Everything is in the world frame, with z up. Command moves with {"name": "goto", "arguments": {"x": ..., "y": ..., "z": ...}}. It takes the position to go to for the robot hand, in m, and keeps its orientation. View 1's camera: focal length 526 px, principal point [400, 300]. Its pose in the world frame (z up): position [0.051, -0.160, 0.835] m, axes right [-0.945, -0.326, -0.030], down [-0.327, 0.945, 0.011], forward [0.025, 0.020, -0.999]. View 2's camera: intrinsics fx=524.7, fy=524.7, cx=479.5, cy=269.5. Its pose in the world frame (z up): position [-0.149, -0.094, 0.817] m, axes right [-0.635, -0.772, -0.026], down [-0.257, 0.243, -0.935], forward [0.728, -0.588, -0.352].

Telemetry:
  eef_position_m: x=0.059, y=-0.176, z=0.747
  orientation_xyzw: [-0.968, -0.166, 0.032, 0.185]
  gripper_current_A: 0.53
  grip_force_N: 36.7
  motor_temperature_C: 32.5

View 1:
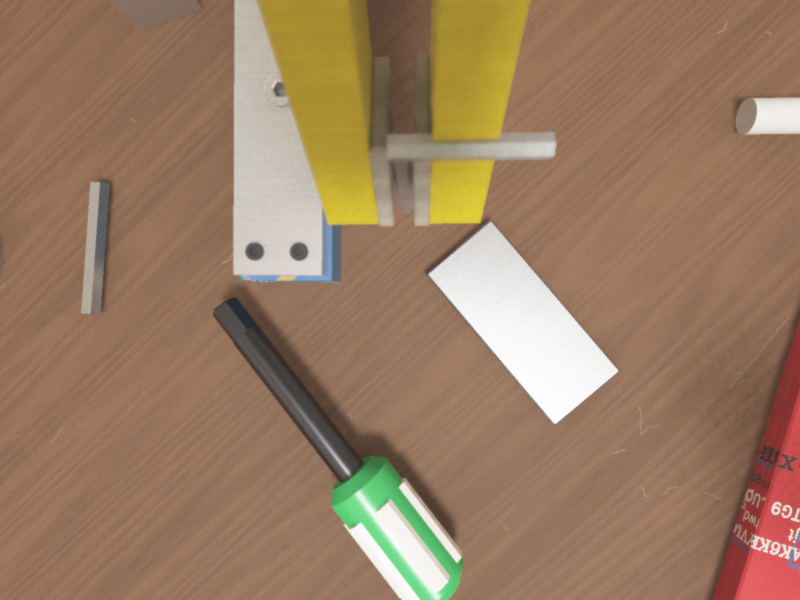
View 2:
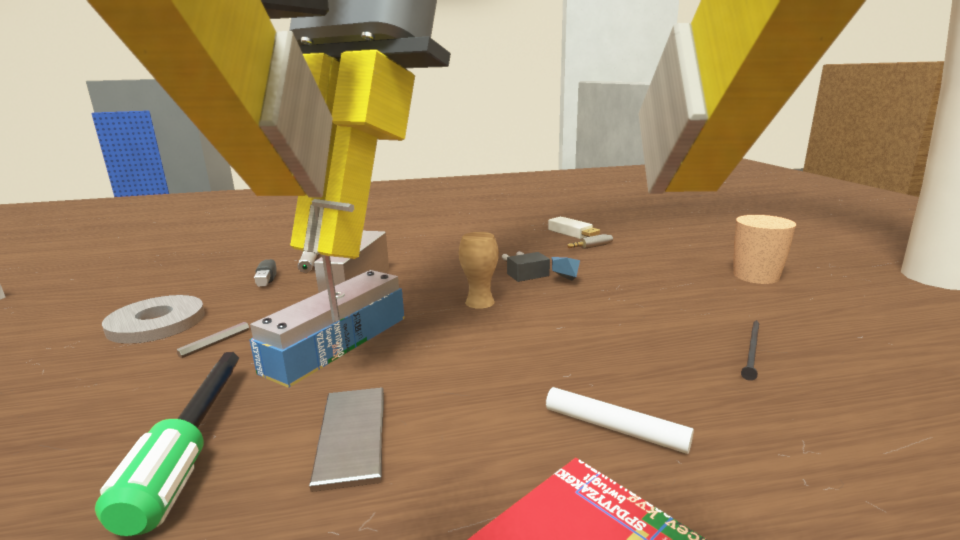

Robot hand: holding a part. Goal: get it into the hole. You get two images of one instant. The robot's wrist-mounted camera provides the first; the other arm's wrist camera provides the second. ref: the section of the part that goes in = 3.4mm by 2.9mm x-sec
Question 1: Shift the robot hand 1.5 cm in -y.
{"name": "goto", "arguments": {"x": 0.059, "y": -0.191, "z": 0.747}}
